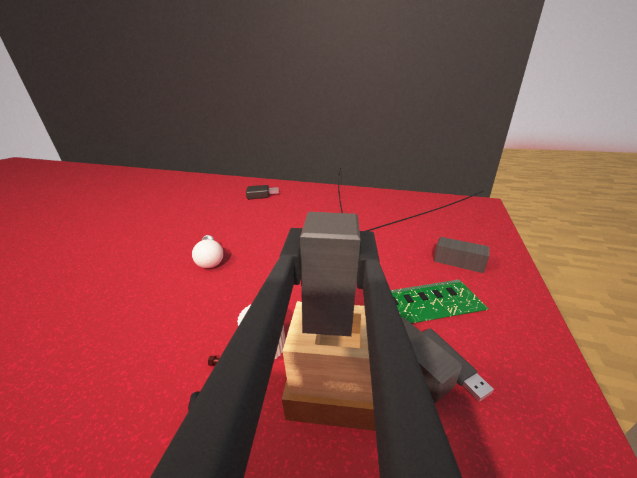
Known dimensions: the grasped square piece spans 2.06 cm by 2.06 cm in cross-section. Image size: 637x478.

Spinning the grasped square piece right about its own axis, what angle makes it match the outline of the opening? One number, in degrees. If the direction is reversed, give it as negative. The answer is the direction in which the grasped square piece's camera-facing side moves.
-3
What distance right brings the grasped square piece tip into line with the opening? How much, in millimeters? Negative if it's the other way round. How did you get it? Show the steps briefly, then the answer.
Tip at (328, 318), opening at (339, 328)
Gap along the axis ≈ 22.1 mm
Pushed straight in, it lands at (329, 351)
Its miss has a component of 10.5 px left
Scale that way ≈ 1.93 px/mm
Offset = 10.5 / 1.93 = 5.4 mm
Answer: 5.4
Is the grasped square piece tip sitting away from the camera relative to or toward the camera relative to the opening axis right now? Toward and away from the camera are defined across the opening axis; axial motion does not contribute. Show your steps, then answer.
Tip at (328, 318), opening at (339, 328)
Gap along the axis ≈ 22.1 mm
Pushed straight in, it lands at (329, 351)
Its miss has a component of 22.8 px toward the camera
Scale that way ≈ 1.59 px/mm
Offset = 22.8 / 1.59 = 14.3 mm
Answer: Toward
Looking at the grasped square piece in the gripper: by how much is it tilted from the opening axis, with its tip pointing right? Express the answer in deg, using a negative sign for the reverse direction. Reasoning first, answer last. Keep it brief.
Tip at (328, 318)
30 mm back along its center line: (329, 263)
If it were straight, that would be at (326, 264)
The difference has a component of 3.7 px right
At about 2.48 px/mm, that's 3.7 / 2.48 = 1.5 mm
Its rear end leans asin(1.5 / 30) = 3° that way, so its tip points left
Answer: -3
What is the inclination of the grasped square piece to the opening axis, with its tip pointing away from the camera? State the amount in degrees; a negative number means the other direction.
-1
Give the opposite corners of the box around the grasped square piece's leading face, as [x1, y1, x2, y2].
[305, 303, 348, 336]
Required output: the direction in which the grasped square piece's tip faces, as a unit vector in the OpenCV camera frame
[-0.02, 0.88, 0.47]
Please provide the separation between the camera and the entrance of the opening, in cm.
15.6 cm
